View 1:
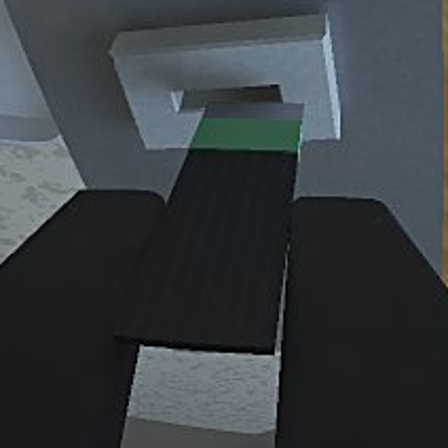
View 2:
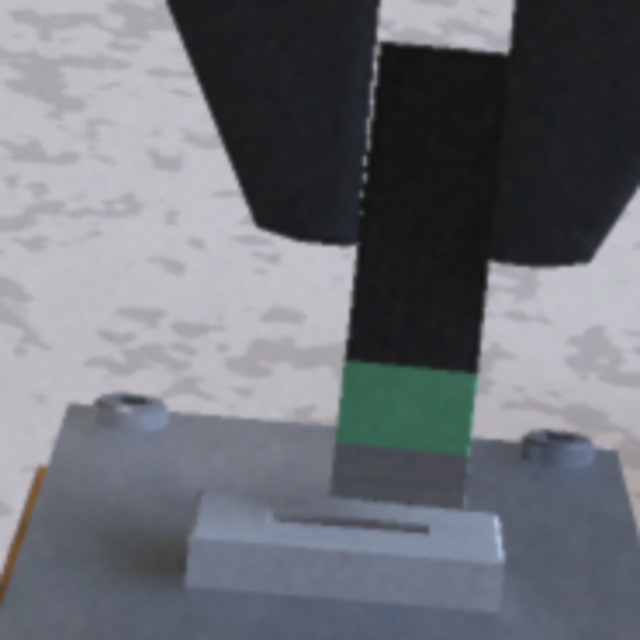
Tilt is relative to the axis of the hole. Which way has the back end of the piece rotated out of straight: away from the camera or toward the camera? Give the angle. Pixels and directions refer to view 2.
Away from the camera, 15°

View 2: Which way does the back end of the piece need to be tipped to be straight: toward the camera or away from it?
The back end needs to be tipped toward the camera.

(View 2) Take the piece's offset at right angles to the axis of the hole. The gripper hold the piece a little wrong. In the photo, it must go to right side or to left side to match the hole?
Left side

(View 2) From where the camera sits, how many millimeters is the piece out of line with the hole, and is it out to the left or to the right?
3.4 mm, to the right
